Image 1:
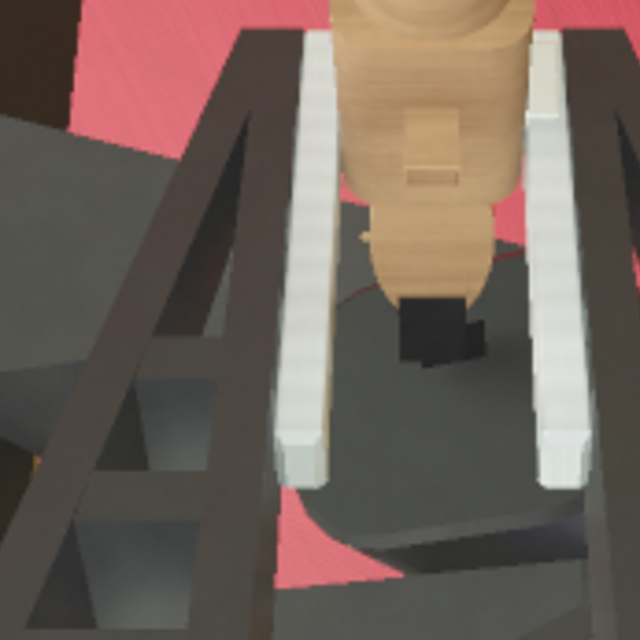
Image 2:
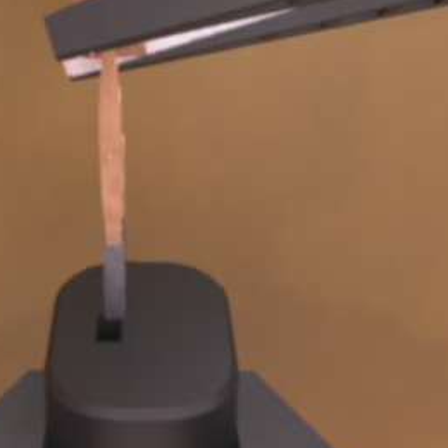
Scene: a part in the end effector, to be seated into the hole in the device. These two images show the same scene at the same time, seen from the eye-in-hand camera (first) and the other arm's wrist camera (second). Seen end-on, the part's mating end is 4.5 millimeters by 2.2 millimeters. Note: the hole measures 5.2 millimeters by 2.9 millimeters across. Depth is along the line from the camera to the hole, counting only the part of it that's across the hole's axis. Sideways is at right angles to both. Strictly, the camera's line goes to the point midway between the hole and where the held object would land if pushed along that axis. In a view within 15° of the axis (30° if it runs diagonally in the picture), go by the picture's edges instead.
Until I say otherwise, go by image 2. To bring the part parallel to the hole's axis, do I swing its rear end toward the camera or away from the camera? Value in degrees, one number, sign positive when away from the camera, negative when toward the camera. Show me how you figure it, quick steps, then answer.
If it were straight, the part would be seen about 55° from end-on
It's seen about 82° from end-on
Its rear end leans 82 - 55 = 27° away from the camera, so its tip points toward the camera
Answer: -27

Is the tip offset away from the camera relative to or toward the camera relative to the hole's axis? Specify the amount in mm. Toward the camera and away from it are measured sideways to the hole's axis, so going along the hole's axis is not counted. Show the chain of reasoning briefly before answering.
Image 2: tip at [116, 317], hole at [109, 327]
Image 1: tip at [432, 348], hole at [453, 344]
Let g be the gap along the axis, d the offset away from image 2's camera, and s the offset to the right in image 2
s ≈ 0.8 mm
In image 2 it looks 1.1 mm out along the axis: 0.81 g + 0.58 d = 1.1
In image 1 it looks 1.0 mm out along the axis: 0.56 g - 0.6 d - 0.58 s = 1.0
Solving: g = 1.9 mm, d = -0.7 mm
Answer: 0.7 mm toward

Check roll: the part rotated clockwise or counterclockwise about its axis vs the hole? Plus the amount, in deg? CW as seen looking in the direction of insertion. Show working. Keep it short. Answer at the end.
Across its tip, its midline runs from [106, 317] to [126, 316]
Matched to the hole, that would run from [106, 317] to [126, 316]
So it's rolled about 0°
Answer: 0°

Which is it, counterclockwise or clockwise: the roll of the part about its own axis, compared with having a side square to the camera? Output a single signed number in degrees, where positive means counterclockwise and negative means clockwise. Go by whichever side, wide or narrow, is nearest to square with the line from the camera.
-2

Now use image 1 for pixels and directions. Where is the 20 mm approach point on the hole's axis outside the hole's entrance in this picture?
[312, 240]

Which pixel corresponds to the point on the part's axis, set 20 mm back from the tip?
[432, 218]

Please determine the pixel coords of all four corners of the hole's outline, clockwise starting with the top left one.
[421, 332], [485, 319], [485, 356], [421, 369]

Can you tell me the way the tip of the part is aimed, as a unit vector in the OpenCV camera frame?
[0.00, 0.53, 0.85]

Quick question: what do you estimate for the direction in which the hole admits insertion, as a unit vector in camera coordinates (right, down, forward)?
[0.46, 0.44, 0.77]

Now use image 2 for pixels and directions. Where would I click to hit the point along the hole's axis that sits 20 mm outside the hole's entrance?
[107, 166]

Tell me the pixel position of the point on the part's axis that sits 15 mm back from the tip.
[112, 180]

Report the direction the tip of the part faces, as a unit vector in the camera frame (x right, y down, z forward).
[0.03, 0.99, -0.15]

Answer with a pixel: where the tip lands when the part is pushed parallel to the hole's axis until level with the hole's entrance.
[116, 331]

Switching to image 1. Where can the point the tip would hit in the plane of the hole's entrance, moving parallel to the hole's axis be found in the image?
[444, 357]
